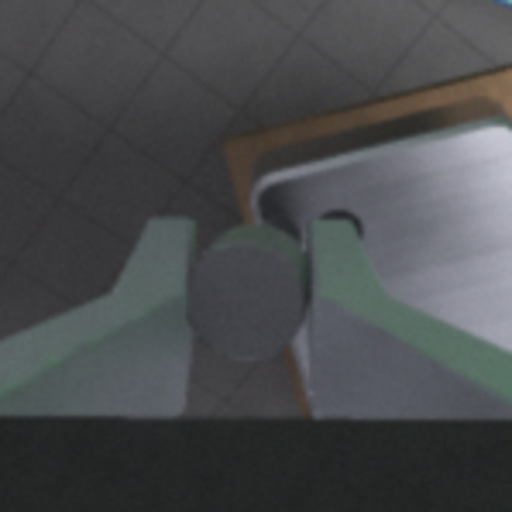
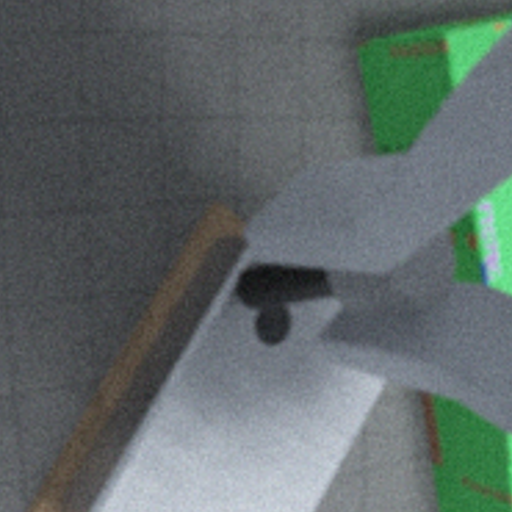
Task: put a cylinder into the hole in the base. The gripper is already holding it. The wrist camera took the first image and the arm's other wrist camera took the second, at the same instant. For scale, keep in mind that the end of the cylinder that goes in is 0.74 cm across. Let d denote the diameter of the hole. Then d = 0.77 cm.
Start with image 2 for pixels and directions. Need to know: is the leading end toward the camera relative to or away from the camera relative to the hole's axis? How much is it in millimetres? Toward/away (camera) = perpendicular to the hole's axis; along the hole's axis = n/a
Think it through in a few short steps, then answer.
Image 2: leading end at (254, 287), hole at (273, 323)
Image 1: leading end at (278, 241), hole at (337, 233)
Let g be the gap along the axis, d the offset away from image 2's camera, and s the offset downward in image 2
s ≈ -5.0 mm
In image 2 it looks -4.6 mm out along the axis: 0.58 g + 0.82 d + 0.02 s = -4.6
In image 1 it looks -0.4 mm out along the axis: 0.4 g - 0.36 d + 0.84 s = -0.4
Solving: g = 2.8 mm, d = -7.5 mm
So: Toward, 7.5 mm
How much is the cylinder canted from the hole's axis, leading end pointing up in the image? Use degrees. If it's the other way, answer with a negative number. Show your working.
Leading end at (254, 287)
30 mm back along its center line: (383, 261)
If it were straight, that would be at (372, 314)
The difference has a component of 54.3 px up in the image
At about 7.28 px/mm, that's 54.3 / 7.28 = 7.5 mm
Its rear end leans asin(7.5 / 30) = 14° that way, so its leading end points down in the image
So: -14
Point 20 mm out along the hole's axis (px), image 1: (348, 291)
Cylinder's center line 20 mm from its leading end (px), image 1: (262, 270)
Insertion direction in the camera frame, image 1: [-0.01, -0.43, 0.90]
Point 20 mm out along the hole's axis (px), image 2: (346, 343)
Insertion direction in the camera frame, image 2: [-0.58, -0.14, 0.80]
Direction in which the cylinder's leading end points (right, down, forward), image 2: [-0.64, 0.10, 0.76]
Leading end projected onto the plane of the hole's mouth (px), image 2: (244, 285)
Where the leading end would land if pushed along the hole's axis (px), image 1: (277, 234)
